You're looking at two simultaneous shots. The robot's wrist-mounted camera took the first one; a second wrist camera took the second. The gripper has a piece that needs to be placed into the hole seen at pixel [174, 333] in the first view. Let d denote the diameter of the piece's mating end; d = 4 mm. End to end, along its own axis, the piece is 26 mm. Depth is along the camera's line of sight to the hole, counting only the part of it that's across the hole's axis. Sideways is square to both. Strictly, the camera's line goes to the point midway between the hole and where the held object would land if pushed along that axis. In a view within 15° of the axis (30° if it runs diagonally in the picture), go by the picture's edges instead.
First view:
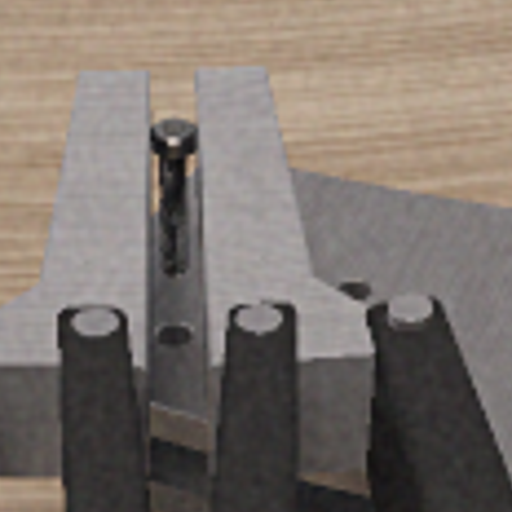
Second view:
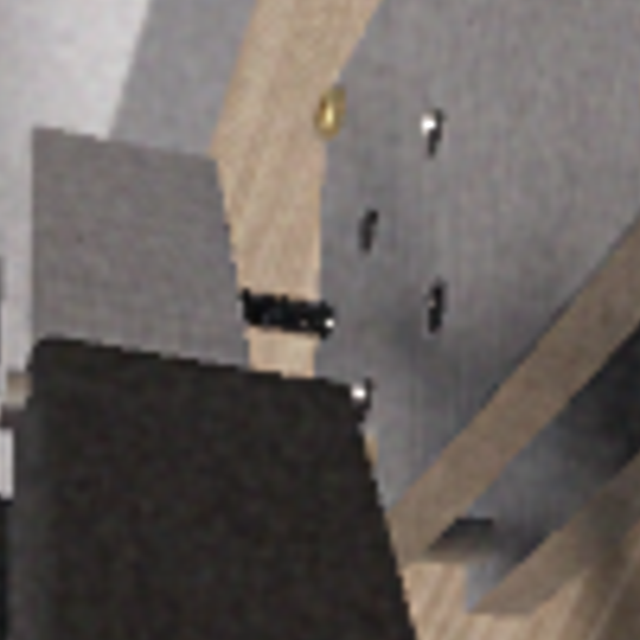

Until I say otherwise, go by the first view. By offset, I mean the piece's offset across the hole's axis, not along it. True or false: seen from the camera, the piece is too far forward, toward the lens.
False
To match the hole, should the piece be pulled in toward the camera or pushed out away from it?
Pulled in
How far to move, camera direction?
12 mm toward the camera.
